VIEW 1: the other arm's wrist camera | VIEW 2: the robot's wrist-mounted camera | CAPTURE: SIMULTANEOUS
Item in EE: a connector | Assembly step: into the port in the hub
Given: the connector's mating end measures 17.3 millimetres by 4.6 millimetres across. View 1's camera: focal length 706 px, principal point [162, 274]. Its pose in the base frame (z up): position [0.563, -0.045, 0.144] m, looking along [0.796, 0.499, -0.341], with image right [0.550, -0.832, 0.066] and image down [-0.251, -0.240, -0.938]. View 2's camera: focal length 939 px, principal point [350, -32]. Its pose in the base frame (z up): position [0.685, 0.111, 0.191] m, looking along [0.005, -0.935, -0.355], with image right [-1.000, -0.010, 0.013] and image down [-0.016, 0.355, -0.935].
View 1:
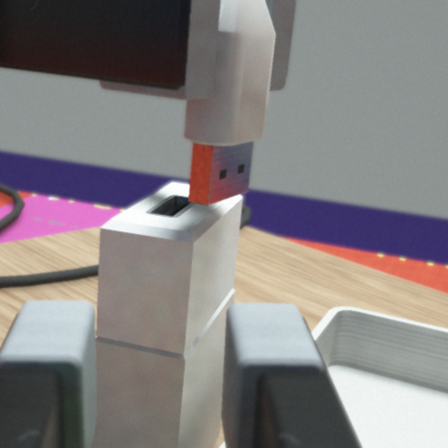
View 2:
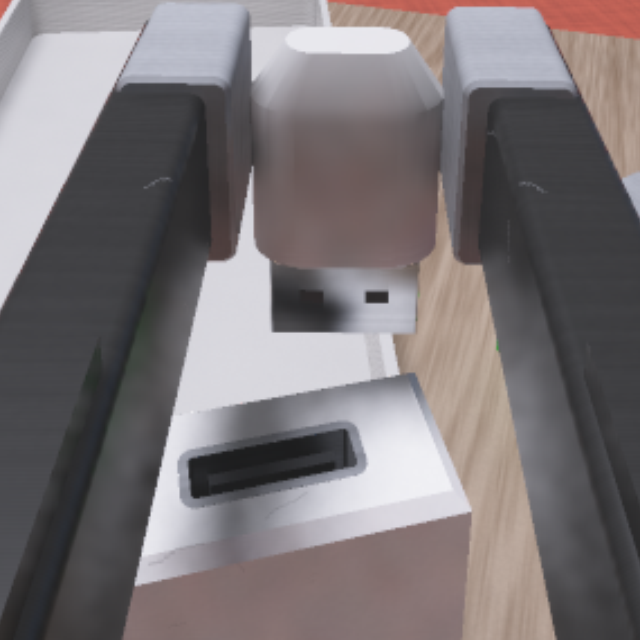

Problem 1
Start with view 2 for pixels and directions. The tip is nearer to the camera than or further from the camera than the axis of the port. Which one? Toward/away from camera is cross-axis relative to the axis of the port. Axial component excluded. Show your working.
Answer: View 2: tip at [343, 320], port at [272, 462]
View 1: tip at [219, 196], port at [174, 205]
Let g be the gap along the axis, d the offset away from view 2's camera, and s the offset to the right in view 2
s ≈ 8.2 mm
In view 2 it looks 14.6 mm out along the axis: 0.66 g + 0.75 d - 0.04 s = 14.6
In view 1 it looks 2.4 mm out along the axis: 0.97 g - 0.12 d - 0.22 s = 2.4
Solving: g = 6.1 mm, d = 14.5 mm
Answer: Further

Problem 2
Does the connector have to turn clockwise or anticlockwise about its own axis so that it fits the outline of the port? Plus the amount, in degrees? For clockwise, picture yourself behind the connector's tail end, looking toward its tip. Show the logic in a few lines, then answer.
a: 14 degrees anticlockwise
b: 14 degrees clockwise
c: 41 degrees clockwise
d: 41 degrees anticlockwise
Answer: Across its tip, its midline runs from [272, 320] to [415, 321]
Matched to the port, that would run from [273, 332] to [412, 309]
So it's rolled about 14° clockwise
Answer: a

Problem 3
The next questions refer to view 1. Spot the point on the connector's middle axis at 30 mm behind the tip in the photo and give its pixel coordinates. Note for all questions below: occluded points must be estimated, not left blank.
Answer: [234, 39]

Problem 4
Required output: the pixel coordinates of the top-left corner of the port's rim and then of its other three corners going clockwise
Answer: [149, 213], [175, 195], [196, 198], [172, 216]

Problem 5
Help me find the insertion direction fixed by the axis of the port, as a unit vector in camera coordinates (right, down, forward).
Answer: [-0.07, 0.94, 0.34]

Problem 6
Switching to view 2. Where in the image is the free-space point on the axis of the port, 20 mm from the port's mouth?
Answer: [269, 313]

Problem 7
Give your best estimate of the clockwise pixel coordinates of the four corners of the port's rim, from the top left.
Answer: [187, 458], [347, 428], [358, 466], [191, 500]

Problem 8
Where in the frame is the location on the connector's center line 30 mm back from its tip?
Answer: [346, 101]

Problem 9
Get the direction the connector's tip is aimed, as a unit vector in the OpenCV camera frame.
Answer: [-0.01, 0.93, 0.36]

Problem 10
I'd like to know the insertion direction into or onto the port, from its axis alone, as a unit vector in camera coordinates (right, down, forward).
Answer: [-0.01, 0.93, 0.36]

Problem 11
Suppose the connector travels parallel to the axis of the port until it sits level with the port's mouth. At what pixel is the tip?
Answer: [343, 360]

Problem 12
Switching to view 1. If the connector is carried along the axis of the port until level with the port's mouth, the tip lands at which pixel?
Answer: [216, 226]
